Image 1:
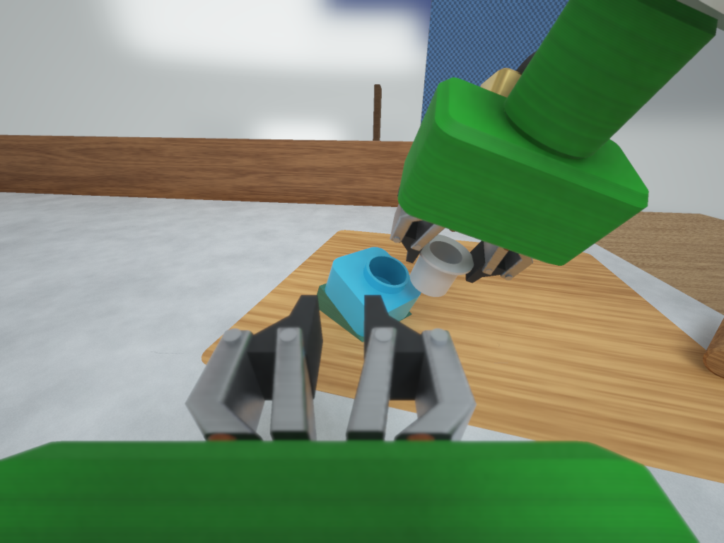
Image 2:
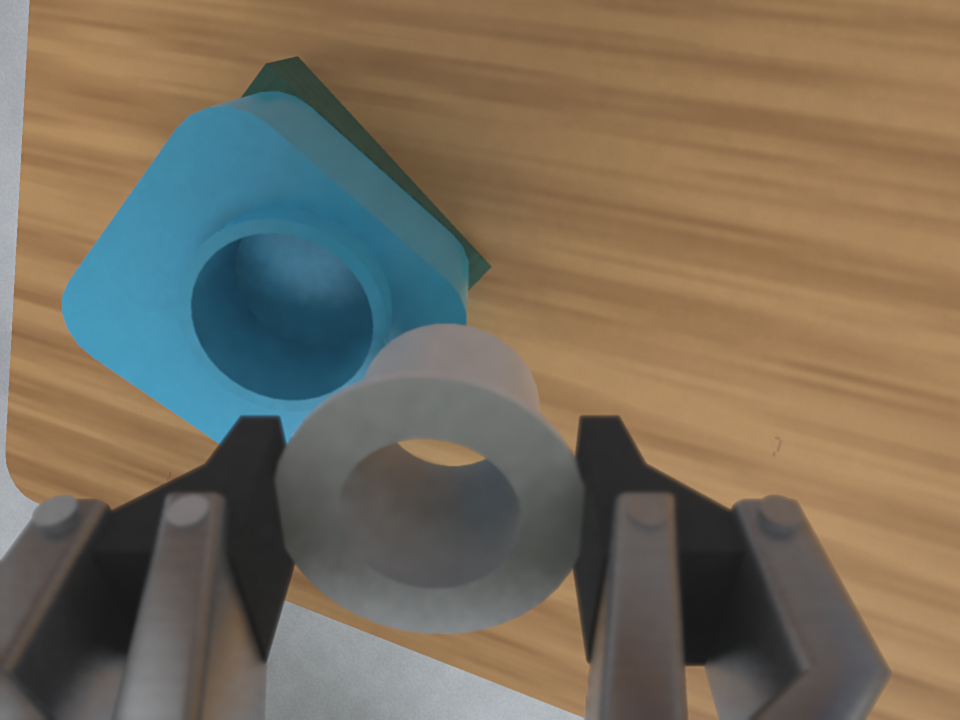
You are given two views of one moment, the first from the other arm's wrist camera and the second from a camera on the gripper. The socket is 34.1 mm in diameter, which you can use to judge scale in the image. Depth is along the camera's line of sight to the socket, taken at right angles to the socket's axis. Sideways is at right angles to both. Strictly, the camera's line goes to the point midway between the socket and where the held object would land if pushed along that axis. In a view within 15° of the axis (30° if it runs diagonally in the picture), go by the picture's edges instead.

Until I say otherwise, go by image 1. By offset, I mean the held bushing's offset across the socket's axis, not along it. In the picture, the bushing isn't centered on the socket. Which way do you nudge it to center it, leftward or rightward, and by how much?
Leftward, 33.8 mm

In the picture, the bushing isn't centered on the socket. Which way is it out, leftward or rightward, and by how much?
Rightward, 33.8 mm

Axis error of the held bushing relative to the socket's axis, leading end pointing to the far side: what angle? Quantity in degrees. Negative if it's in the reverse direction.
0

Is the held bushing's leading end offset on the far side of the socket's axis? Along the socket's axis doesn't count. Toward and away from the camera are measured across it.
no

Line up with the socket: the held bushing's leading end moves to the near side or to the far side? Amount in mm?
far side, 1.2 mm

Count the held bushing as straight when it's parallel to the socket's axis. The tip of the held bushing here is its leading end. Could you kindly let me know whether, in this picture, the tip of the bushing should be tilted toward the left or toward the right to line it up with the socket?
The tip should be tilted toward the left.

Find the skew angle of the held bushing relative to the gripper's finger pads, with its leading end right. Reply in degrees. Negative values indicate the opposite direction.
3
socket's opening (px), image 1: (388, 270)
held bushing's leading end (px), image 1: (428, 281)
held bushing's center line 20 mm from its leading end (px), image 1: (439, 263)
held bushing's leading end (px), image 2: (449, 406)
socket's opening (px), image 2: (282, 321)
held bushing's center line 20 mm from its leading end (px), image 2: (438, 469)
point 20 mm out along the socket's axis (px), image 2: (250, 369)
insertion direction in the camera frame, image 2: [0.00, -0.44, 0.90]
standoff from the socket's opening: 11.6 mm
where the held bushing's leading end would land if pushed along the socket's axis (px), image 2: (452, 377)
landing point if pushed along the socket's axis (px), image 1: (422, 290)

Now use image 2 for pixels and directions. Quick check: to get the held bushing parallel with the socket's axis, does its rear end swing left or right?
right

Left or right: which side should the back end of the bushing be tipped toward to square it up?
Right
